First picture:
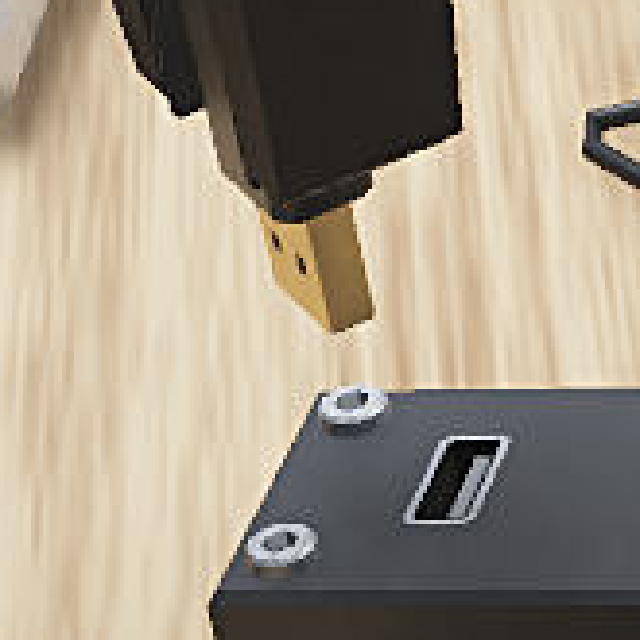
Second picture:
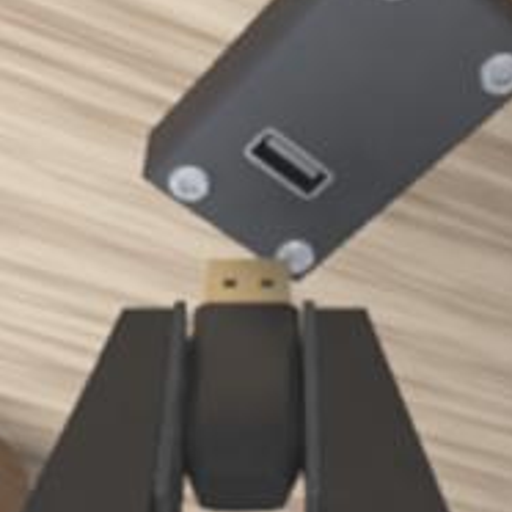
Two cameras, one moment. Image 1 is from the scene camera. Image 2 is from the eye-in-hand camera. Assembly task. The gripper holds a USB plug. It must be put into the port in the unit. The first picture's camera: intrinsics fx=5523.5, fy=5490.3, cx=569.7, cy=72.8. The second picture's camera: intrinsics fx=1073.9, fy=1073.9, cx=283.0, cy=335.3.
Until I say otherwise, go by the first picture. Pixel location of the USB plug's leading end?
(325, 300)
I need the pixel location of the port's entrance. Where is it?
(457, 480)
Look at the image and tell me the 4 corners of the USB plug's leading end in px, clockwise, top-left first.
(274, 283), (320, 264), (378, 318), (331, 337)
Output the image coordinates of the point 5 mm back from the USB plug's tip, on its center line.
(314, 251)
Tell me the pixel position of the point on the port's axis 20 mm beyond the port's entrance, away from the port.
(414, 284)
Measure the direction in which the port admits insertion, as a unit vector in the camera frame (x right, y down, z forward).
[0.17, 0.87, 0.47]
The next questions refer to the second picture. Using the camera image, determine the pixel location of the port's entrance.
(289, 164)
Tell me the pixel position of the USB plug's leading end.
(249, 270)
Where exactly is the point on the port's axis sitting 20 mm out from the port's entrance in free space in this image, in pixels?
(289, 243)
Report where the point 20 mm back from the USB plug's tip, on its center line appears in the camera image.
(246, 365)
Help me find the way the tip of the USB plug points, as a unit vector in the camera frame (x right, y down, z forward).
[0.00, -0.68, 0.73]
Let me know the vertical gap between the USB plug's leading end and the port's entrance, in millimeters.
18.3
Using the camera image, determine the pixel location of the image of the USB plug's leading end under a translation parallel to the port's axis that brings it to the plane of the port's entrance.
(252, 196)
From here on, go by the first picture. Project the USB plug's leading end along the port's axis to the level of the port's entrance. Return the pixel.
(366, 478)
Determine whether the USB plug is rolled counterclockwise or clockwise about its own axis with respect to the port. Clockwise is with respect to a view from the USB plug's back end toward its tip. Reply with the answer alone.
counterclockwise
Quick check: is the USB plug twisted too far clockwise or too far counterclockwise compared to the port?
counterclockwise
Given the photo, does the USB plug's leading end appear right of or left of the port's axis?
left
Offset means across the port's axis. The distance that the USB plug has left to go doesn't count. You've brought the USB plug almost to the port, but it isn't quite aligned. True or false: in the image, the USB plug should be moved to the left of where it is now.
False
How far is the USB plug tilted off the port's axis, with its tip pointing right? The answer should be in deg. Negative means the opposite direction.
0.2
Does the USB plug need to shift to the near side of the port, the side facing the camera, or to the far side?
near
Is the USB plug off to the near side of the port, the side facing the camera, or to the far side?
far
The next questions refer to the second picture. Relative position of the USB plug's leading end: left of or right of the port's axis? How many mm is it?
5.7 mm left
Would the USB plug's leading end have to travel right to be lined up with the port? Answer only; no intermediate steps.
yes
